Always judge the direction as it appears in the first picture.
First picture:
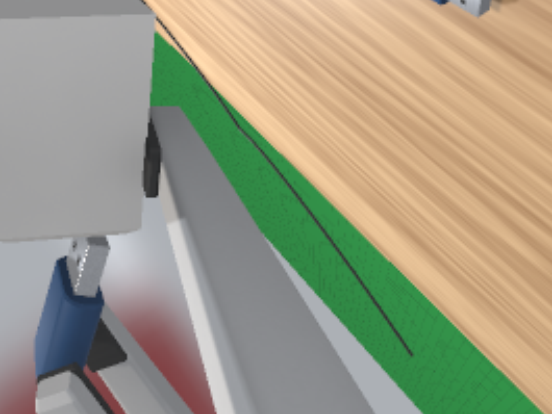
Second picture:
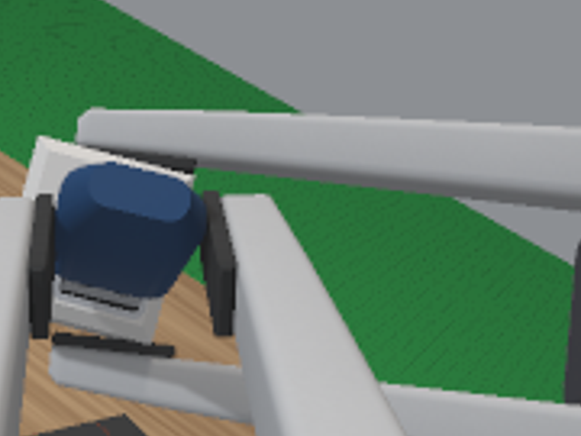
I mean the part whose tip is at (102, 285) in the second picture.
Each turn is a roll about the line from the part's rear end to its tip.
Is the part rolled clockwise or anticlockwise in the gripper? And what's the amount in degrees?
12.8 degrees anticlockwise
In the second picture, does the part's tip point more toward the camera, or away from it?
away
